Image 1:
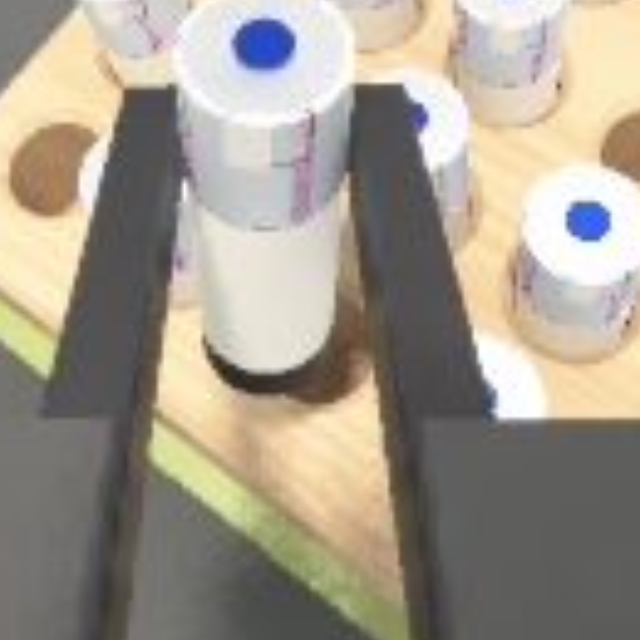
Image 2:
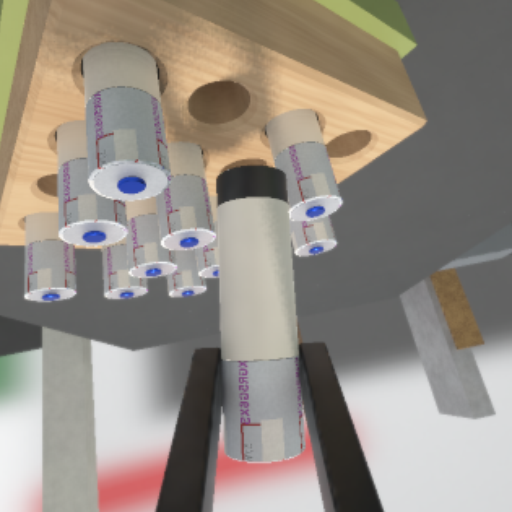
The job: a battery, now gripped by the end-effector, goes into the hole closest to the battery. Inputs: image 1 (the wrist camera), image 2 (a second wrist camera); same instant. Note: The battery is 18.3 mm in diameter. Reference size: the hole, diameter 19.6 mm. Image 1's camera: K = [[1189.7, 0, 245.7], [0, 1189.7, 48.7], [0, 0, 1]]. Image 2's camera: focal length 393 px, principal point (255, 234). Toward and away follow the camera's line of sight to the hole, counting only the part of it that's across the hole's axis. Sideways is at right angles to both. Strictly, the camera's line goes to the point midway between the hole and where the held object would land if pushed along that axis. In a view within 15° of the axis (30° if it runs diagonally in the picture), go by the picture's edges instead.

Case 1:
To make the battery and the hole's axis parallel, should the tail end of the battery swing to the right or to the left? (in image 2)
Right
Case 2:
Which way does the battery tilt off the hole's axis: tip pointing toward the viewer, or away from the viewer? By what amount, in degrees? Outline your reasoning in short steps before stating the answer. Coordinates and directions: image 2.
If it were straight, the battery would be seen about 61° from end-on
It's seen about 69° from end-on
Its tail end leans 69 - 61 = 8° away from the viewer, so its tip points toward the viewer
=> Toward, 8 degrees
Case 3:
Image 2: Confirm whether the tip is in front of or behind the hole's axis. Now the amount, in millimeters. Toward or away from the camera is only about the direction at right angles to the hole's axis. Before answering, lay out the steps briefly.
Image 2: tip at (251, 177), hole at (220, 109)
Image 1: tip at (266, 336), hole at (316, 342)
Let g be the gap along the axis, d the offset away from image 2's camera, and s the offset to the right in image 2
s ≈ 4.5 mm
In image 2 it looks 18.2 mm out along the axis: 0.78 g + 0.63 d - 0.01 s = 18.2
In image 1 it looks 3.3 mm out along the axis: 0.31 g + 0.92 d + 0.26 s = 3.3
Solving: g = 29.6 mm, d = -7.6 mm
=> In front, 7.6 mm
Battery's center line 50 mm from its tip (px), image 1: (264, 134)
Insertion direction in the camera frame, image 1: [0.16, 0.50, 0.85]
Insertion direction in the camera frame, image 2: [-0.19, -0.91, 0.36]
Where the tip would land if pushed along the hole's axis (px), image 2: (231, 89)
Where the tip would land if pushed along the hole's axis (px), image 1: (293, 390)
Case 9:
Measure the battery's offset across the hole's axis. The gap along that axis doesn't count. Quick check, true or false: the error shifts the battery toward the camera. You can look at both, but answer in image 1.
True
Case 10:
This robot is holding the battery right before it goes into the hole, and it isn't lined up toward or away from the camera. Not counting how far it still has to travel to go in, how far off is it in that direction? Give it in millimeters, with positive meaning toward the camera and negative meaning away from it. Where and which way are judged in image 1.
+5.7 mm
